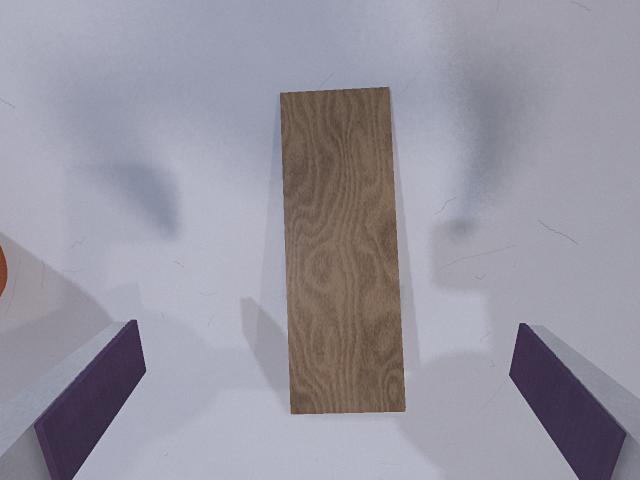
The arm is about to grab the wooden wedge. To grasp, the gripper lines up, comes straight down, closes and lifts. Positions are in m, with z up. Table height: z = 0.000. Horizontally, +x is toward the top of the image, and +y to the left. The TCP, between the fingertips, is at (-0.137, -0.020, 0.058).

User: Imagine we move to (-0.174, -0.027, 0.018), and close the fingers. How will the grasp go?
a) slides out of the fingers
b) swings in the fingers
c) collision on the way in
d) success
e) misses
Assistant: d

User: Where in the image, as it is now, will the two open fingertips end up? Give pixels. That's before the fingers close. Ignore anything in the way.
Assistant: (217, 364) and (469, 366)

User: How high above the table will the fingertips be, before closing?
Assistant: 0.018 m

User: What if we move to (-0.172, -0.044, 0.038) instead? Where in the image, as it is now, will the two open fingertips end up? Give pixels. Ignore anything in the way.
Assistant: (247, 394) and (538, 398)

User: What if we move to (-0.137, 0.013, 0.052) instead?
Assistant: (42, 332) and (391, 335)

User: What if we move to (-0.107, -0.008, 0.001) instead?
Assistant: (165, 199) and (427, 199)

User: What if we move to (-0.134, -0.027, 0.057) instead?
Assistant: (165, 335) and (537, 339)
